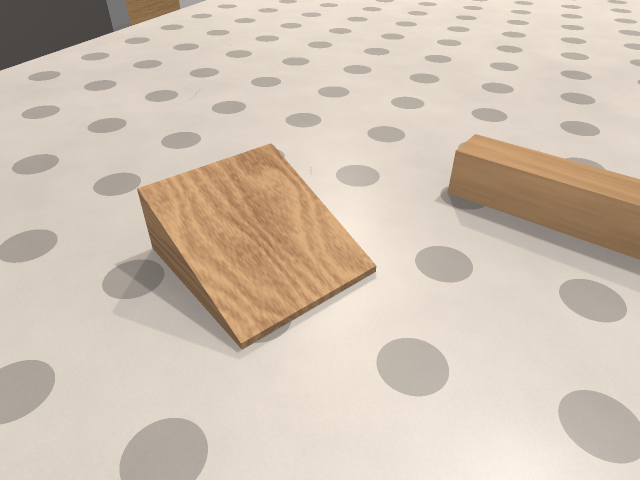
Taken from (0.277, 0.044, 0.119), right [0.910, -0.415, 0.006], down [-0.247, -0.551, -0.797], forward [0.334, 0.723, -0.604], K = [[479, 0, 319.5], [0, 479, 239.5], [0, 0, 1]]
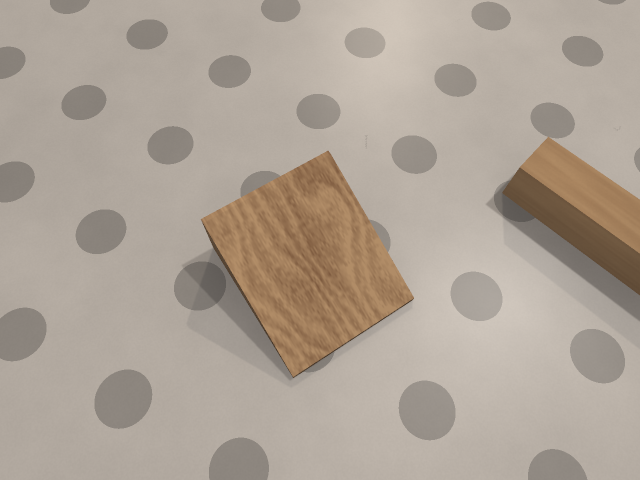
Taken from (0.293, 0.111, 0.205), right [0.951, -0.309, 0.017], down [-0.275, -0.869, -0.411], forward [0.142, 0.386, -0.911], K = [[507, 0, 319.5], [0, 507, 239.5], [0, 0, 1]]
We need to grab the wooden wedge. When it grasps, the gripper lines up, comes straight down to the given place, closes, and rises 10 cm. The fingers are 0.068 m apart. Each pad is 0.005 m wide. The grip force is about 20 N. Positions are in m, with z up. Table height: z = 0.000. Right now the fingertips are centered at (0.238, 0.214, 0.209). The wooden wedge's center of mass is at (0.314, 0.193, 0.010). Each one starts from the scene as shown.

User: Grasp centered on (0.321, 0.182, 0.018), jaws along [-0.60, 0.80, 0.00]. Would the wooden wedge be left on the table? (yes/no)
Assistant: yes

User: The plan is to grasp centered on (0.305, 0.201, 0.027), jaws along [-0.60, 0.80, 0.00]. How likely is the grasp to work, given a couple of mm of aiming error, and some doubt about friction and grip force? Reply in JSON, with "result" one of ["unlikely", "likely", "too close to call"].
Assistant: {"result": "unlikely"}

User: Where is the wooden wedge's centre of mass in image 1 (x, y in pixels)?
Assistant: (246, 229)
